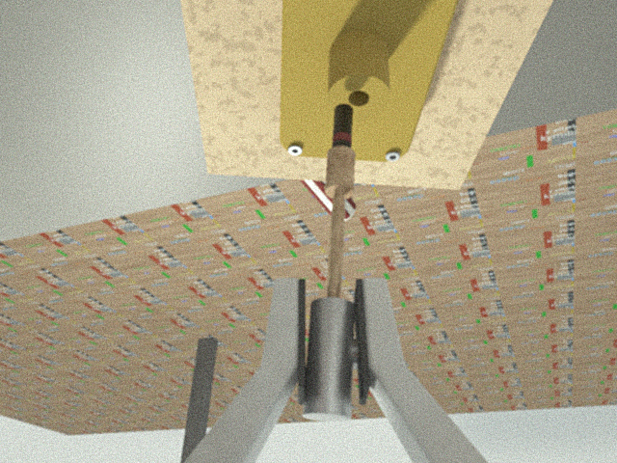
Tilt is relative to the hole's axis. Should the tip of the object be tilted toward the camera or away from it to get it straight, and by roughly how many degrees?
Away from the camera, 5°
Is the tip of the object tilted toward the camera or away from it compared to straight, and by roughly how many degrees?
Toward the camera, 5°
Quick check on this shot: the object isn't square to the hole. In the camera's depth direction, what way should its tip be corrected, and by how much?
Away from the camera, 5°
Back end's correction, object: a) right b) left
a
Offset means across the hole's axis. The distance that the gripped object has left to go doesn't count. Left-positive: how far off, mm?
4.0 mm
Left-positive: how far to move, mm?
-4.0 mm
